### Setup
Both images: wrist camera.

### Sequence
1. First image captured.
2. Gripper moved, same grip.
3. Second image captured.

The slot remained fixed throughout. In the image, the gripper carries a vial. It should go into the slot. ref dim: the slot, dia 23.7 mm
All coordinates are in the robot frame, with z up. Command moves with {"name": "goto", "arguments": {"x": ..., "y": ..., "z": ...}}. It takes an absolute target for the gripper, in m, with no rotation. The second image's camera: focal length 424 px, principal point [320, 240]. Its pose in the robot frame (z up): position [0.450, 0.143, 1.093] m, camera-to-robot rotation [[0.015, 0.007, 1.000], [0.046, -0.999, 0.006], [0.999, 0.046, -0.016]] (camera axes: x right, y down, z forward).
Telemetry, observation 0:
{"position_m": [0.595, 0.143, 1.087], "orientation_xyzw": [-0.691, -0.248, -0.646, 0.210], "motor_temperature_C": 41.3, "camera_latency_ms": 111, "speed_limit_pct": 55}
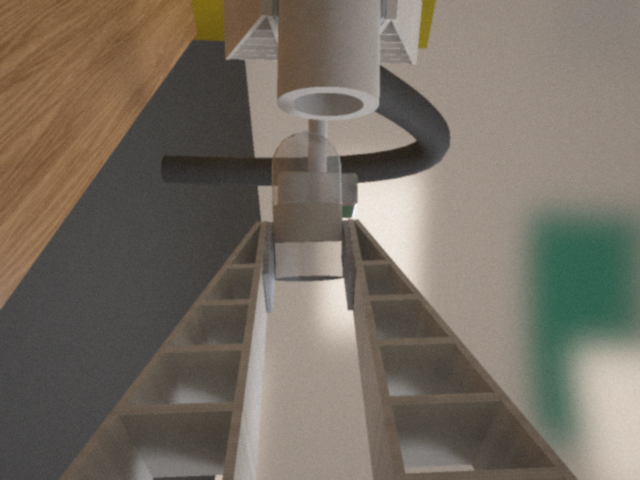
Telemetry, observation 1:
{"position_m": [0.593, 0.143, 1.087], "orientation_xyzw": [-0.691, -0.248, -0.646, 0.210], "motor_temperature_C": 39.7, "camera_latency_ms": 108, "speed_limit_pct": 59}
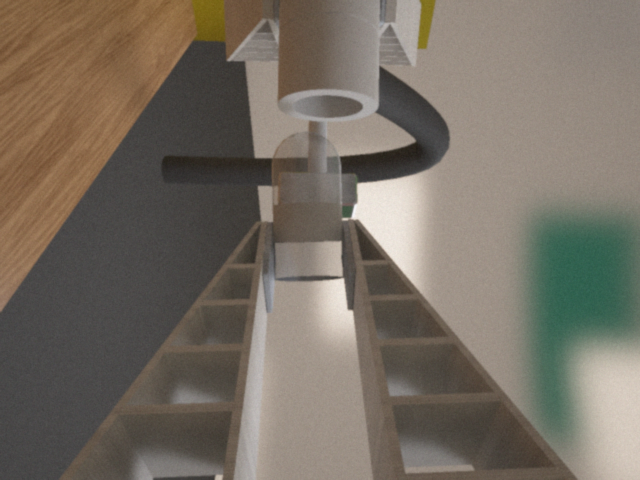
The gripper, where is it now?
[0.593, 0.143, 1.087]
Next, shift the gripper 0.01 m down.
{"name": "goto", "arguments": {"x": 0.593, "y": 0.143, "z": 1.077}}
